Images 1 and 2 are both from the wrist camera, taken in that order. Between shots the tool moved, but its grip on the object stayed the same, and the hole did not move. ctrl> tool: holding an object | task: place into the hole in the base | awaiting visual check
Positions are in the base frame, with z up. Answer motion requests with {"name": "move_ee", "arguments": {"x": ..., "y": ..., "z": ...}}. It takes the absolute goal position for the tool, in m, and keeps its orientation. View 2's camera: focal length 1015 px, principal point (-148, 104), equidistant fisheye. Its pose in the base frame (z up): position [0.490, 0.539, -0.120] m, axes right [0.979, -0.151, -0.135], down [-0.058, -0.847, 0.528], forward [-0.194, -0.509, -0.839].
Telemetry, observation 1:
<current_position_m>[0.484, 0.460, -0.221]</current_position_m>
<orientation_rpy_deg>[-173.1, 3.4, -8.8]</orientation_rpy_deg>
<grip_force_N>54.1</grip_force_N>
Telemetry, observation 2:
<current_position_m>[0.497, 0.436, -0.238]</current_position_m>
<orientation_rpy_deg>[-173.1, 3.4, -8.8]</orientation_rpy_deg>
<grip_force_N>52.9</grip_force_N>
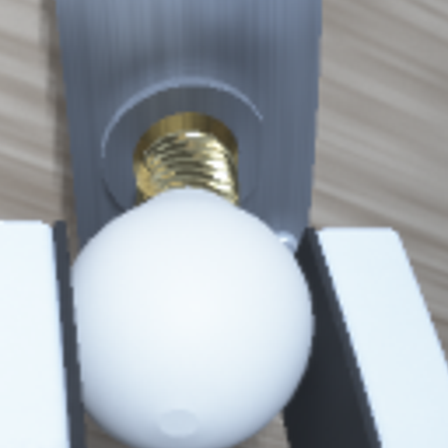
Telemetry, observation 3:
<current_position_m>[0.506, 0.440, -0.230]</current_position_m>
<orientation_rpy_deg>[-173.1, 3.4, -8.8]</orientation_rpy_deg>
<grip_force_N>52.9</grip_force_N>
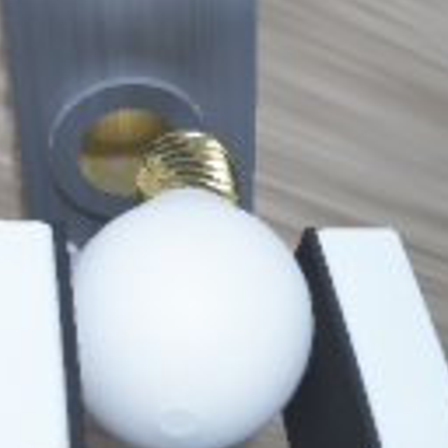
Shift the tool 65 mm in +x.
{"name": "move_ee", "arguments": {"x": 0.571, "y": 0.440, "z": -0.230}}
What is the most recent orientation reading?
[-173.1, 3.4, -8.8]
